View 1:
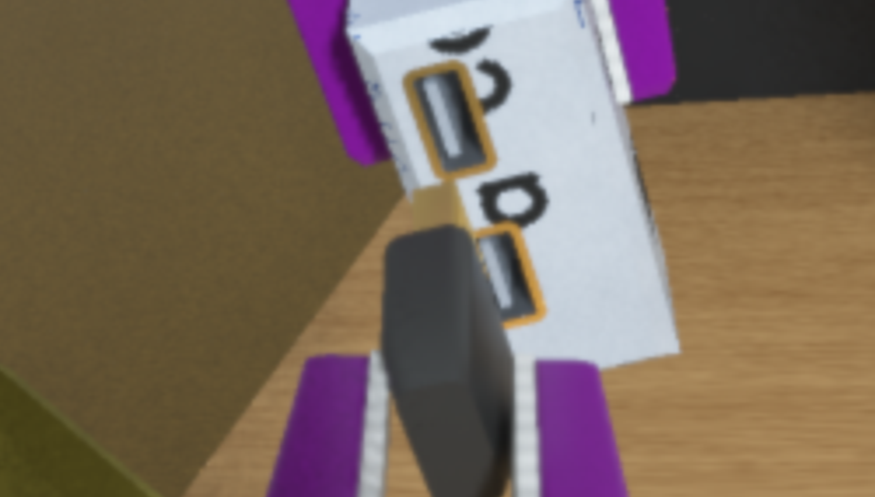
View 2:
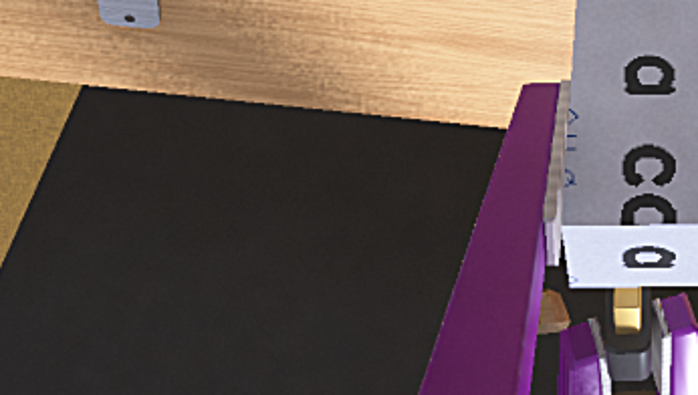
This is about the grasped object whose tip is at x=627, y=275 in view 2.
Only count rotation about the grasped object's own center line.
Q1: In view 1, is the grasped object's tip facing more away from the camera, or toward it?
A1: Away

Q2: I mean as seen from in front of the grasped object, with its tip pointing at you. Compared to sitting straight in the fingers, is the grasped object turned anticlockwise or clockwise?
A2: Clockwise

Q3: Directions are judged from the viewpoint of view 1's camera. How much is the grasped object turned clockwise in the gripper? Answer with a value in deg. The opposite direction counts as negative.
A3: -17

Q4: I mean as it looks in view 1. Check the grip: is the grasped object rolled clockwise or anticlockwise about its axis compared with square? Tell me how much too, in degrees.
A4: Anticlockwise, 17 degrees

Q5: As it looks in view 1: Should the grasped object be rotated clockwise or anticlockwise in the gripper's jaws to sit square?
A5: Clockwise
